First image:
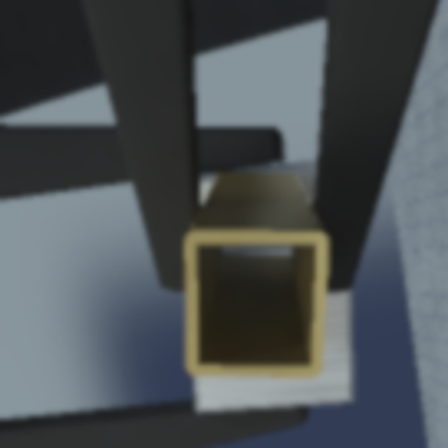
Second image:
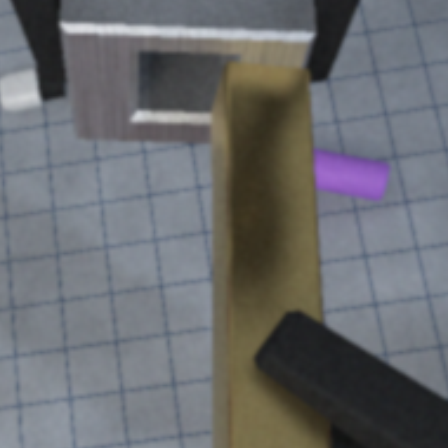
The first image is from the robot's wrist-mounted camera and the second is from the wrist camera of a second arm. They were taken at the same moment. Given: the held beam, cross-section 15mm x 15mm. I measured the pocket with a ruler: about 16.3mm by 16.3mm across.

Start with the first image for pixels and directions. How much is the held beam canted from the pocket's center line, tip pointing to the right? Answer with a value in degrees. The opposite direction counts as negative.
0

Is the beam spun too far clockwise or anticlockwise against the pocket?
clockwise

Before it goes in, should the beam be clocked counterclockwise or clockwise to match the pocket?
counterclockwise

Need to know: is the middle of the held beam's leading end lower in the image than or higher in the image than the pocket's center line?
higher

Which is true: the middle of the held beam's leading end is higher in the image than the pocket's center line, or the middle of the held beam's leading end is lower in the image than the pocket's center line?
higher

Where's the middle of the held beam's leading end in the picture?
(257, 218)

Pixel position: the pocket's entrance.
(261, 297)

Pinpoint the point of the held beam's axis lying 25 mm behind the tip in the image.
(256, 235)

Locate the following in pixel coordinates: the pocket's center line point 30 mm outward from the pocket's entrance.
(261, 330)

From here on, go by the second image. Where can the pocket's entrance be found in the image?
(182, 89)

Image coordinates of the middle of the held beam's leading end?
(258, 93)

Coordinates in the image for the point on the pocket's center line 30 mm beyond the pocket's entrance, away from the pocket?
(180, 237)

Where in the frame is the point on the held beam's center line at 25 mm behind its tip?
(262, 215)

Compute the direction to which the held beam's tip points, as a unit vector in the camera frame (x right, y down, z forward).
[0.02, -0.94, 0.34]

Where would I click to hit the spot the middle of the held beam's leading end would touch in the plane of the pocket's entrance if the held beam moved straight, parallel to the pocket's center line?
(258, 93)

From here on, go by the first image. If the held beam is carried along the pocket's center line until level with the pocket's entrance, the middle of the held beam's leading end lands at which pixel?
(257, 218)

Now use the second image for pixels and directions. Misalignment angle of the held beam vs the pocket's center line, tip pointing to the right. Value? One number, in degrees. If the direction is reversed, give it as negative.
0
